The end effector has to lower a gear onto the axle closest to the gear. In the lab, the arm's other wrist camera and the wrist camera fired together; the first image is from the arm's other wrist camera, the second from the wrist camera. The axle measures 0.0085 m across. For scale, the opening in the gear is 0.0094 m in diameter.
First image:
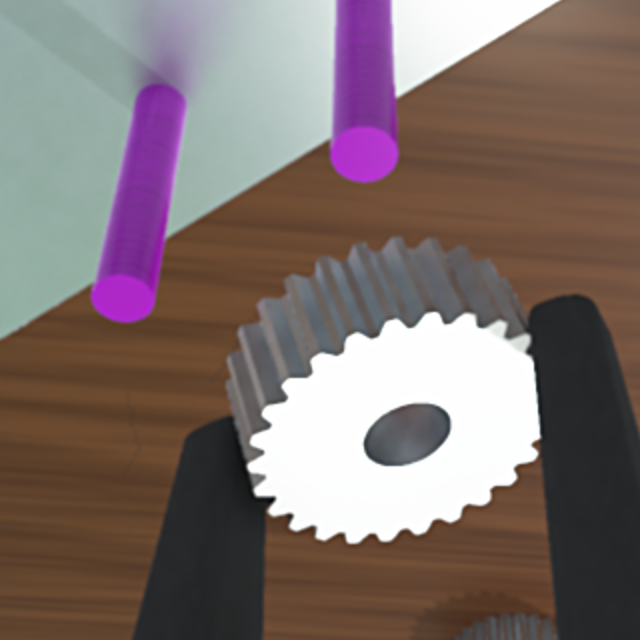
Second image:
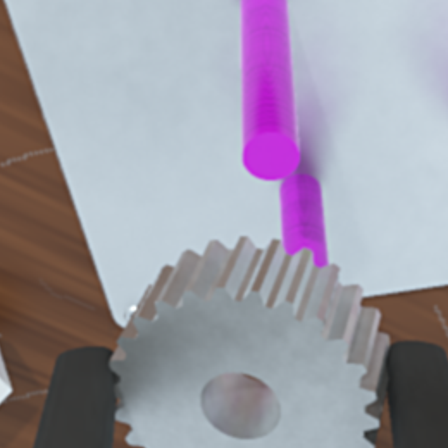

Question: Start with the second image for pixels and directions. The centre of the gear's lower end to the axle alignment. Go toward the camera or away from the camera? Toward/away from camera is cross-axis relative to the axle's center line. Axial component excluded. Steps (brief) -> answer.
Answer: The second image: leading end at [261, 349], axle at [270, 157]
The first image: leading end at [375, 356], axle at [364, 154]
Let g be the gap along the axis, d the offset away from the second image's camera, and s the offset to the right in the second image
s ≈ -2.1 mm
In the second image it looks 23.2 mm out along the axis: 0.56 g + 0.83 d + 0.01 s = 23.2
In the first image it looks 20.8 mm out along the axis: 0.58 g - 0.72 d + 0.38 s = 20.8
Solving: g = 39.2 mm, d = 1.6 mm
So: toward
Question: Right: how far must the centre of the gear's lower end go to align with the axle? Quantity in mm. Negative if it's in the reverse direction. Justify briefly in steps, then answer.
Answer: Leading end at [261, 349], axle at [270, 157]
Gap along the axis ≈ 39.4 mm
Pushed straight on, it lands at [256, 166]
Its miss has a component of 14.4 px left
Scale that way ≈ 6.85 px/mm
Offset = 14.4 / 6.85 = 2.1 mm
So: +2.1
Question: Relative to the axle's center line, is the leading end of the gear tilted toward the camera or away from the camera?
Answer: away
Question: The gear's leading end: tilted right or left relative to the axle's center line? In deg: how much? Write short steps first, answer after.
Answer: Leading end at [261, 349]
10 mm back along its center line: [243, 399]
If it were straight, that would be at [263, 409]
The difference has a component of 19.8 px left
At about 8.72 px/mm, that's 19.8 / 8.72 = 2.3 mm
Its rear end leans asin(2.3 / 10) = 13° that way, so its leading end points right
So: right, 13°
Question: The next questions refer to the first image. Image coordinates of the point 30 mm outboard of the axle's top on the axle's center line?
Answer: [364, 312]
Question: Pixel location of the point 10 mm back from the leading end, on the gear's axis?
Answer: [403, 424]
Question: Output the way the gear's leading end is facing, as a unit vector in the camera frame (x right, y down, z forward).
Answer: [-0.29, -0.64, 0.71]
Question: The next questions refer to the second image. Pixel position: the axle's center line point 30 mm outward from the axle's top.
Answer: [276, 290]
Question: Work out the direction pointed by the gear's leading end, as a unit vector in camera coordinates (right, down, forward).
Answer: [0.21, -0.51, 0.83]
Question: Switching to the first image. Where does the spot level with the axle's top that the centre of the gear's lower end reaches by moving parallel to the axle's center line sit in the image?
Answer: [373, 139]
